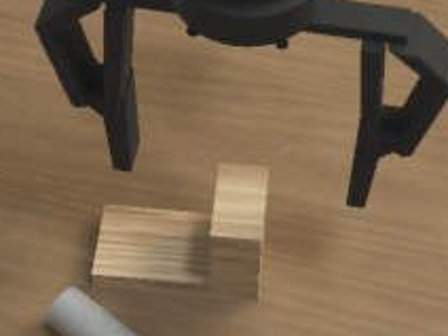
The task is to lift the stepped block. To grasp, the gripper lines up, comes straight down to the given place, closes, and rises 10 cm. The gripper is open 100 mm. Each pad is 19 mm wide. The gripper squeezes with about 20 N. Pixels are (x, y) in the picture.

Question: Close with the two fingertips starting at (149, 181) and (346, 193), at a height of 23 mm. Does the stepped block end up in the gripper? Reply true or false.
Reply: false
